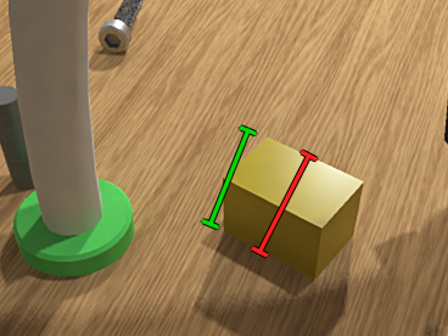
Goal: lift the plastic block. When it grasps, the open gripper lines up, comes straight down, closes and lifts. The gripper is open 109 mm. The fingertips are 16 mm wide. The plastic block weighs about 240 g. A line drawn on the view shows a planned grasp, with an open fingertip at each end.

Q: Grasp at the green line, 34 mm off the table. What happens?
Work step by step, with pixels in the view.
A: Open fingertips: [210, 224] and [247, 130]
Way in: clear.
The fingers overlap it by 22 mm from their tips.
They meet a corner or a slope.
That's too steep for friction to hold.
Answer: It slips out as the fingers close.
